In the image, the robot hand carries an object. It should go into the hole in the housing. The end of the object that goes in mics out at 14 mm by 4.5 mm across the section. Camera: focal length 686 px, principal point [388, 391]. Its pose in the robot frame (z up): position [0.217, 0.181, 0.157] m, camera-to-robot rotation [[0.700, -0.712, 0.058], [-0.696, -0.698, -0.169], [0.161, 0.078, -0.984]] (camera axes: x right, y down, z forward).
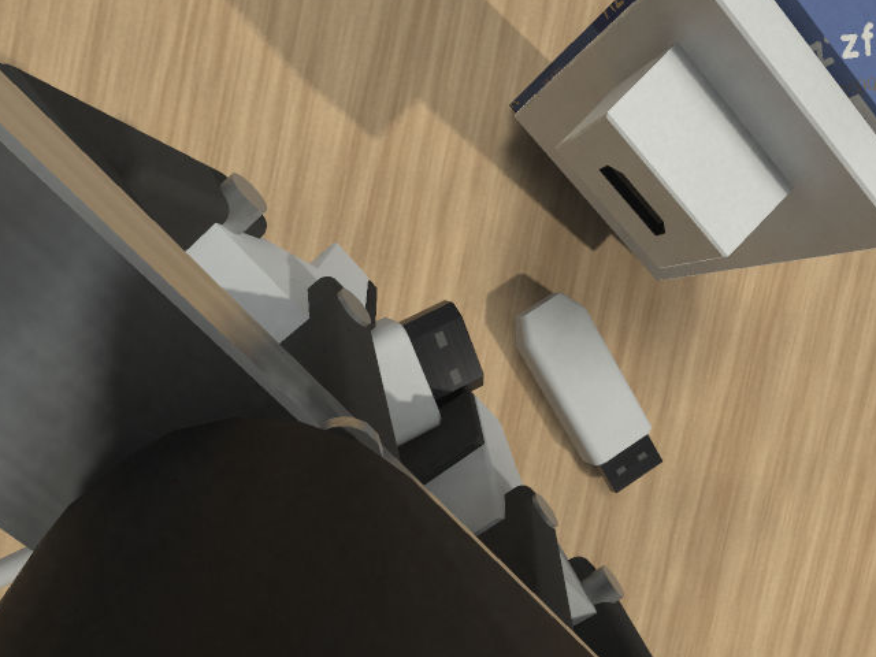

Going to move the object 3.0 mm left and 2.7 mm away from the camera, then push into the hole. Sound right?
Not yet. That move goes the wrong way. Swing the object's rear end 18° right and 7° away from the camera, pivoting on its tip. Twist it 11° counterclockwise, as seen from its rear end. Move the object 3.0 mm right and 2.7 mm away from the camera. Then push it straight in.
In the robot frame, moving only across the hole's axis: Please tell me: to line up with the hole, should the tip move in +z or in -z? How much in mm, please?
-z, 2.0 mm
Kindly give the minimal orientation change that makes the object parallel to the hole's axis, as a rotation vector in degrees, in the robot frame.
[0, -3, 20]
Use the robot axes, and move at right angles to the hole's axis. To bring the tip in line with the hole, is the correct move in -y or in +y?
-y
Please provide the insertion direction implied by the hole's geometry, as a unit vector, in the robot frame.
[1.00, 0.00, 0.00]
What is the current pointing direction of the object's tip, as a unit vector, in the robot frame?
[0.94, -0.33, -0.05]
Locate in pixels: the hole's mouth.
[635, 200]
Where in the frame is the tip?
[467, 343]
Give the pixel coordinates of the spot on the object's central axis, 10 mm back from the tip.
[409, 372]
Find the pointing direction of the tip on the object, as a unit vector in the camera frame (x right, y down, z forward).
[0.88, -0.44, 0.16]
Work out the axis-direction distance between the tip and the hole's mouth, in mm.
35.1 mm
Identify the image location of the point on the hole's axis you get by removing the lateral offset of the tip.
[479, 359]
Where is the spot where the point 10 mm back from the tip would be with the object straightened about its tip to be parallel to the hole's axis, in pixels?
[421, 390]
